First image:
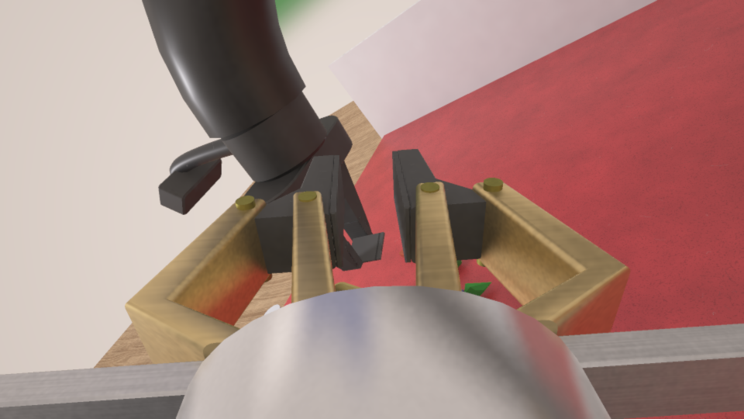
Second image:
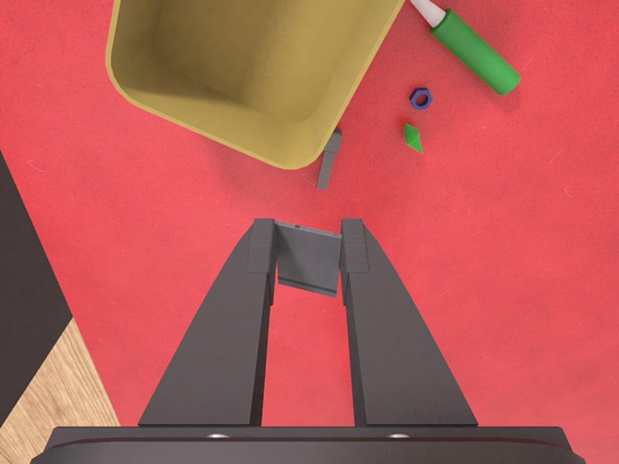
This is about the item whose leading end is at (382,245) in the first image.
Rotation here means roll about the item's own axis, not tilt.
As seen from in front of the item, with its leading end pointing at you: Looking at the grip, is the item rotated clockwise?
no

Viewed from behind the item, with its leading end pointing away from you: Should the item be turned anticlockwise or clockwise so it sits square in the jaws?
anticlockwise

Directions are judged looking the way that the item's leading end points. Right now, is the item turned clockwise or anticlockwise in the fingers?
clockwise

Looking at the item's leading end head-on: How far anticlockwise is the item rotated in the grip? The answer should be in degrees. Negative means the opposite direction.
+17

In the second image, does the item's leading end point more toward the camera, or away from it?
away
